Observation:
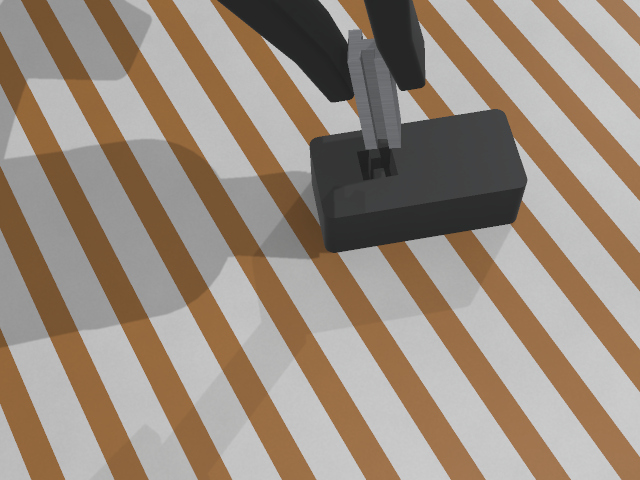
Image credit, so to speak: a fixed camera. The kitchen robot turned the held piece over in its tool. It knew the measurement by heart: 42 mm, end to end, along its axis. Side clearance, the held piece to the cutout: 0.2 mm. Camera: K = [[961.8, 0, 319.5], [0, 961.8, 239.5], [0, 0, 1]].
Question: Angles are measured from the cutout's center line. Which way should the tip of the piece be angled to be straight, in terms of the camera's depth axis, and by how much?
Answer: Toward the camera, 2°
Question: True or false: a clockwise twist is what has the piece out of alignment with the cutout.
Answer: True
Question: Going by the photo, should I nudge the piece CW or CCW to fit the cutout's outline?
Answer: Nudge it 13° CCW.
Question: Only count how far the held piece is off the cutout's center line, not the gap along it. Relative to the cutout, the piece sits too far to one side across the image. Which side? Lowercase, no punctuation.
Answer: right
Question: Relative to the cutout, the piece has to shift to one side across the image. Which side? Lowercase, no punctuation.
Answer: left
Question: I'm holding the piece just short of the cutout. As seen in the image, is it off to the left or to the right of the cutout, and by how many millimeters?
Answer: To the right, 1.4 mm
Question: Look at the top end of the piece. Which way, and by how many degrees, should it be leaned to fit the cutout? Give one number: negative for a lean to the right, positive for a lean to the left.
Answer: -7°
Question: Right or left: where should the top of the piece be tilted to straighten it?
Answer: right
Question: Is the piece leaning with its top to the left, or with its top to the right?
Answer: Top to the left
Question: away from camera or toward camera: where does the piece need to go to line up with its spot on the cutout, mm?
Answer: toward camera, 2.4 mm
